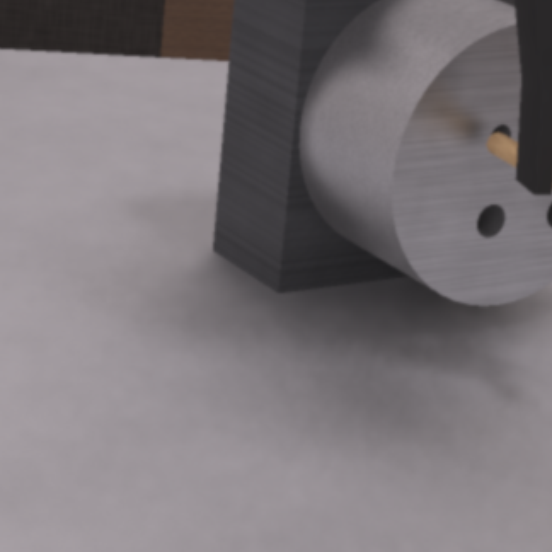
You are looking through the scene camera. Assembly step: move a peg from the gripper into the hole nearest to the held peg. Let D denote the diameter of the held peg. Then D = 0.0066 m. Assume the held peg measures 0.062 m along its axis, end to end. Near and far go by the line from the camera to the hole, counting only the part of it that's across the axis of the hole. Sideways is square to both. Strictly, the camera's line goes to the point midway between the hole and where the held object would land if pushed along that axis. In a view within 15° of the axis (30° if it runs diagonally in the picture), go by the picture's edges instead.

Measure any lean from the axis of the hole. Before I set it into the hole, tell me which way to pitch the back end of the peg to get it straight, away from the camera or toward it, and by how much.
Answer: Away from the camera by 8°
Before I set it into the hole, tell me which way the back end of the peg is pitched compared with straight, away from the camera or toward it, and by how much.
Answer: Toward the camera by 8°
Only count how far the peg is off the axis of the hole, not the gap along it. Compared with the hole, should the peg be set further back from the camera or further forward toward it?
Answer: Further back
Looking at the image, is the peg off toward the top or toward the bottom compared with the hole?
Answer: It's off toward the bottom of the image.
